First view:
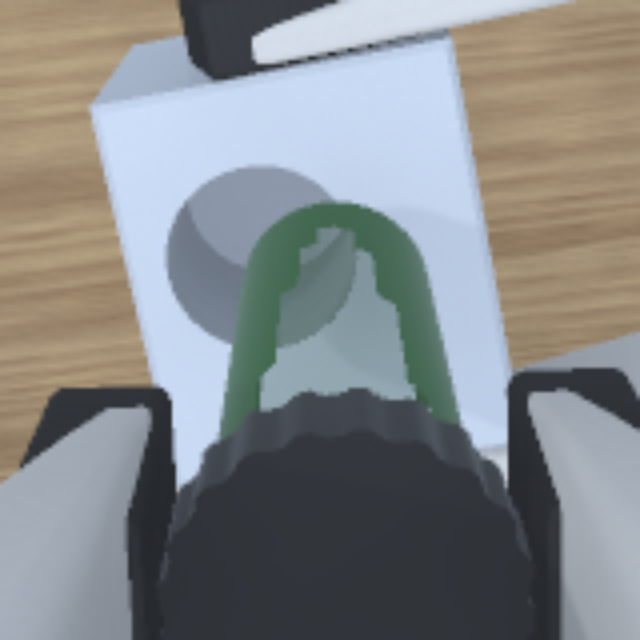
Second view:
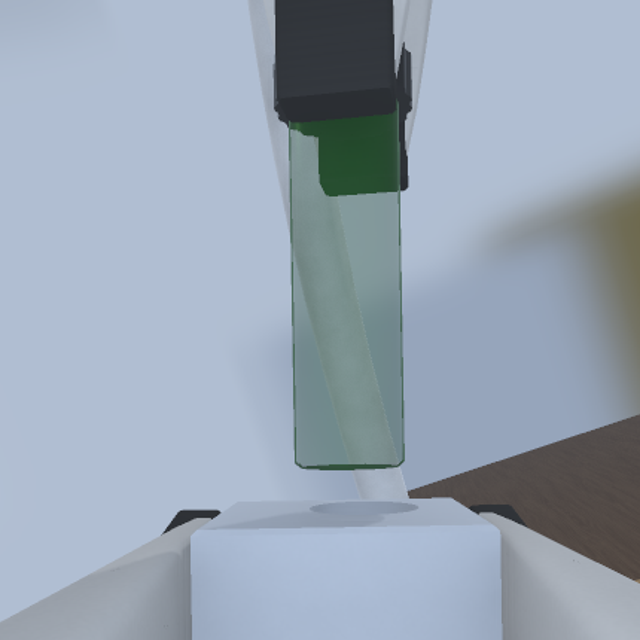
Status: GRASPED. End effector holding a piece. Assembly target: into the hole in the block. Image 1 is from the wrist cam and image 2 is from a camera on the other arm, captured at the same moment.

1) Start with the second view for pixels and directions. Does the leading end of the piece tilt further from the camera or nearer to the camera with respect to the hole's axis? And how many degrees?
0°
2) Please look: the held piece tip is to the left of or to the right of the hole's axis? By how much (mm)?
3 mm left
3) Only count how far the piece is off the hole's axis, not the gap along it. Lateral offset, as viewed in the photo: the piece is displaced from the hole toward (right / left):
Left
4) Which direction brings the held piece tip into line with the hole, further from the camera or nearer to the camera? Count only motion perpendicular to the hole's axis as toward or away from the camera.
further
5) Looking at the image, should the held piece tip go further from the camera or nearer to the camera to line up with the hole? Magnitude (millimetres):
8 mm further
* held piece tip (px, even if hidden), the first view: [335, 290]
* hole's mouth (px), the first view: [261, 258]
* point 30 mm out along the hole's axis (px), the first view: [252, 340]
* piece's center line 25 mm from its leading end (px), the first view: [338, 364]
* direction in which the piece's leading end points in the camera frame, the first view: [-0.02, -0.24, 0.97]
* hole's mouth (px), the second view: [363, 507]
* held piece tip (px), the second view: [349, 466]
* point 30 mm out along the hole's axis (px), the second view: [361, 359]
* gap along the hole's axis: 9 mm
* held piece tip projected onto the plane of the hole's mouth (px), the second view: [350, 513]
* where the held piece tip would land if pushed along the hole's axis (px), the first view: [334, 268]
